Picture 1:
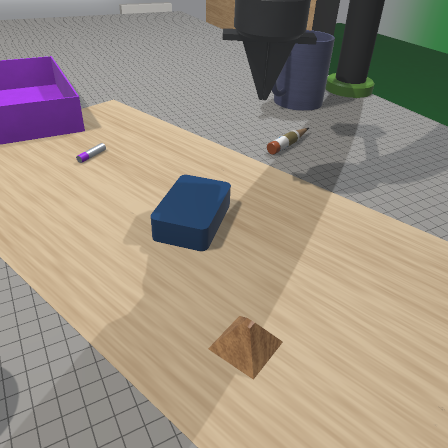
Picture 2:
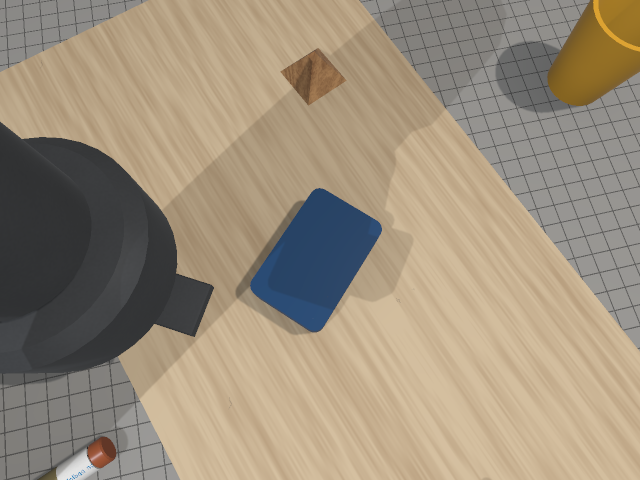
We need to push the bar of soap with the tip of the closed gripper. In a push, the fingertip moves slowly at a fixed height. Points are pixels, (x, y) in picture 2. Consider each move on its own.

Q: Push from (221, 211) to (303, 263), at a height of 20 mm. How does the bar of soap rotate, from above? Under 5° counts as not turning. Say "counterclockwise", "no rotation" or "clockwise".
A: counterclockwise

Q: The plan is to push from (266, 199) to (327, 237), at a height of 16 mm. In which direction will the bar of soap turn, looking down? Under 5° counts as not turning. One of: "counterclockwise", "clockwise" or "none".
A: clockwise

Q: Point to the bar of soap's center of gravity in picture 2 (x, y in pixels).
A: (317, 260)

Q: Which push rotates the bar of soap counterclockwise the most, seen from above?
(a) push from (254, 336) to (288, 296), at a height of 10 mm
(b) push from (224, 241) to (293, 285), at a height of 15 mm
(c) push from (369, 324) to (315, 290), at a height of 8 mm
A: (b)

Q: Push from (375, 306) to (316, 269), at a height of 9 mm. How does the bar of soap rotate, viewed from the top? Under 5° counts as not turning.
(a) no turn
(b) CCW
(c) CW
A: c

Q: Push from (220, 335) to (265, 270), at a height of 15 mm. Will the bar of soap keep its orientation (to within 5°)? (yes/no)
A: no

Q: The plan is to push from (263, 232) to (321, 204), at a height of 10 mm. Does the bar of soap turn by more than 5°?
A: Yes.

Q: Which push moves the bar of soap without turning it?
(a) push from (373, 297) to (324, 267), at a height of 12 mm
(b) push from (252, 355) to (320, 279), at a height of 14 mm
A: (a)
